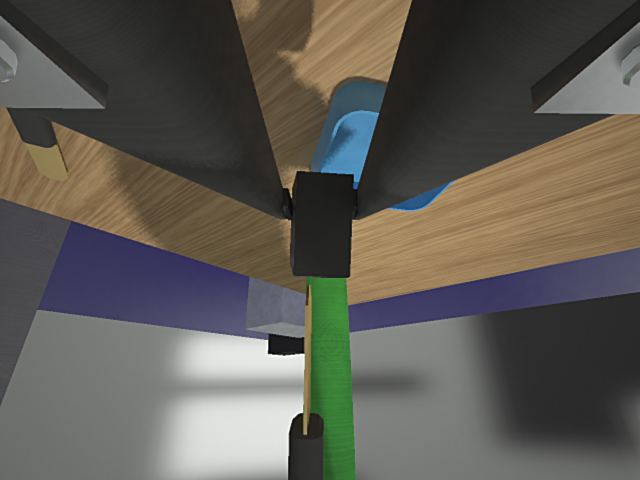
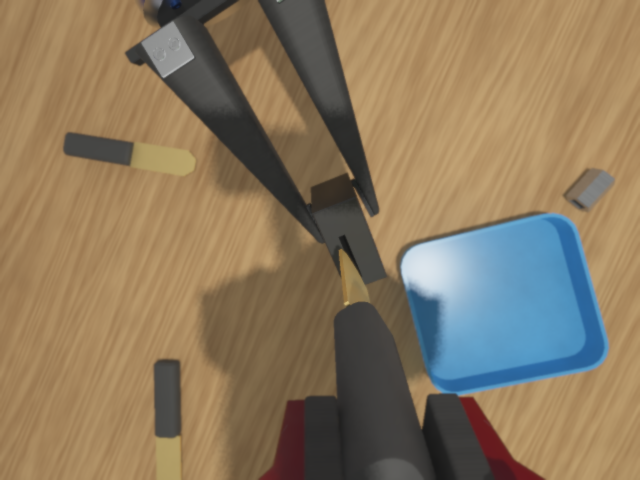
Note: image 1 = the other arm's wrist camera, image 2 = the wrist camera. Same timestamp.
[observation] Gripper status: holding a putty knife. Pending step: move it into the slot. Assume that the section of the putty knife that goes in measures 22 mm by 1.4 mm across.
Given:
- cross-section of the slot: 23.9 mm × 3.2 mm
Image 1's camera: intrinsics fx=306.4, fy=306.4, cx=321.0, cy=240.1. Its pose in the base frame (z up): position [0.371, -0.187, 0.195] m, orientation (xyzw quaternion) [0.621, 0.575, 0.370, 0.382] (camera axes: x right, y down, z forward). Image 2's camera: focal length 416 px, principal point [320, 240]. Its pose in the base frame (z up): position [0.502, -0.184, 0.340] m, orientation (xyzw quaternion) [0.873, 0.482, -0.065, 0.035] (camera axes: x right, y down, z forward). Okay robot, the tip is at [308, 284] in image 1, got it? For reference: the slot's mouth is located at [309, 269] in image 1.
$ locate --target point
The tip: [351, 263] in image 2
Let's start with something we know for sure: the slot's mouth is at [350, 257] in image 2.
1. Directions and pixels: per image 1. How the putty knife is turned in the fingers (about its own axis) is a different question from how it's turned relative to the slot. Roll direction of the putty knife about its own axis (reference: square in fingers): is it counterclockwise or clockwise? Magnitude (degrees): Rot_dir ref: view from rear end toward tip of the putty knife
32 deg counterclockwise

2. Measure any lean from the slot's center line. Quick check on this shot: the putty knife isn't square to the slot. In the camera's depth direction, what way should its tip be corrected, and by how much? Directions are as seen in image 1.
Toward the camera, 8°

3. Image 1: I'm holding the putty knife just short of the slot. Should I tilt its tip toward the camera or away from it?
Toward the camera.

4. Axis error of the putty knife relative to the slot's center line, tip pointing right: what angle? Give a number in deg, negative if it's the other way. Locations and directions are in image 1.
-1

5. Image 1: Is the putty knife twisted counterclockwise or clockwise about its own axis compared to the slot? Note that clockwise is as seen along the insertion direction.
counterclockwise

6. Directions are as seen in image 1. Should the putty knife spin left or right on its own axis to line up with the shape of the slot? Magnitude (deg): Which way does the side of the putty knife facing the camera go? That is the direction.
9 deg right
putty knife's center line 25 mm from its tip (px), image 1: [308, 341]
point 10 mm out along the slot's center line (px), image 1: [308, 291]
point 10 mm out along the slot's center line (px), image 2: [352, 267]
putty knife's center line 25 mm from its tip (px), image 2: [355, 286]
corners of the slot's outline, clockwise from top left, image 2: [338, 237], [344, 234], [362, 276], [356, 278]
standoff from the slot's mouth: 7.1 mm
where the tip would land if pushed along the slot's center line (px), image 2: [350, 256]
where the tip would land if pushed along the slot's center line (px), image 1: [309, 269]

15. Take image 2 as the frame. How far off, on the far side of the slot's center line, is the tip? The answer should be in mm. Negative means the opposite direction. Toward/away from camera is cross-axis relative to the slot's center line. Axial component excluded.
-0.5
